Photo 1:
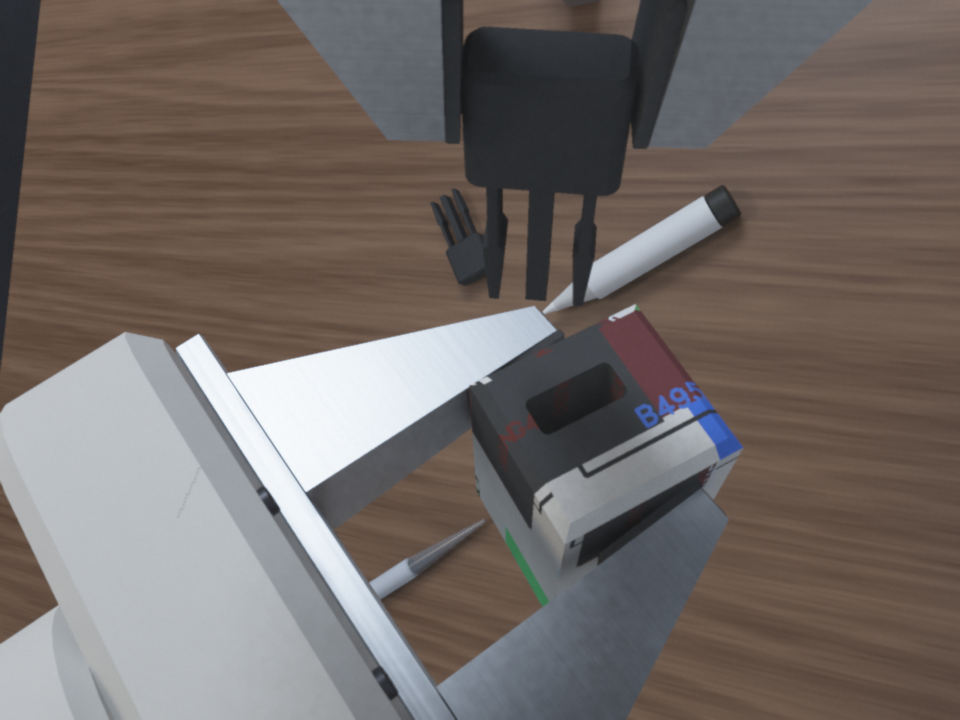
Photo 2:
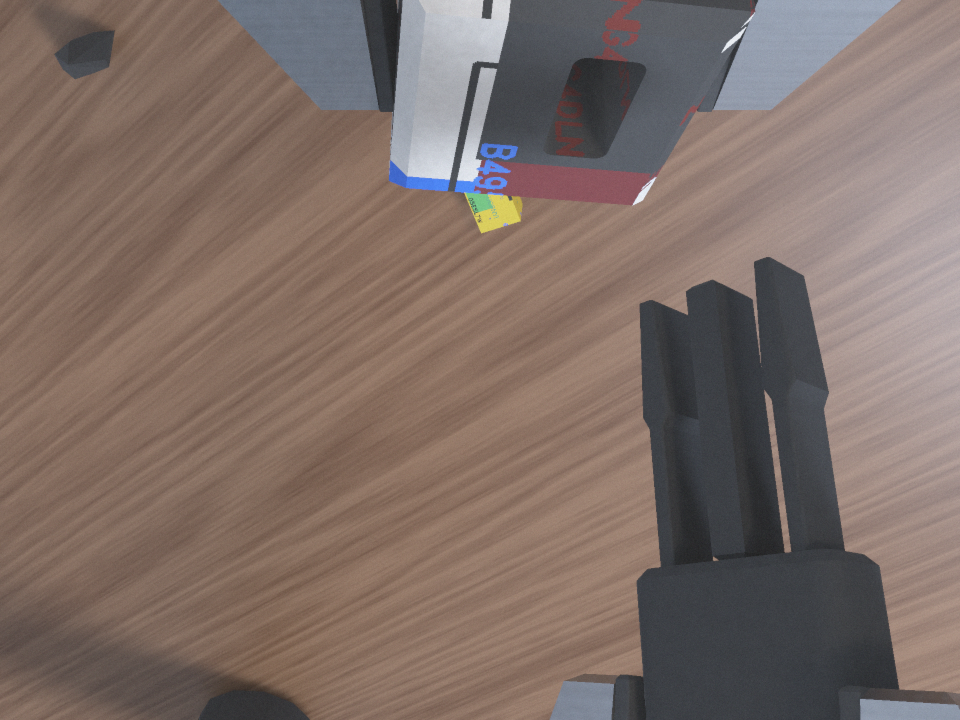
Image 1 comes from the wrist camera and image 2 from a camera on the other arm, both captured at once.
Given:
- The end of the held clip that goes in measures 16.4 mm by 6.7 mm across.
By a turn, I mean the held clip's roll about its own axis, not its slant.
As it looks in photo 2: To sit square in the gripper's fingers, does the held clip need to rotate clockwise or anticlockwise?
Anticlockwise
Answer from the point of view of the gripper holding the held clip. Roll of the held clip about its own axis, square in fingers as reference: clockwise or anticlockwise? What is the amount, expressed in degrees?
Clockwise, 6°
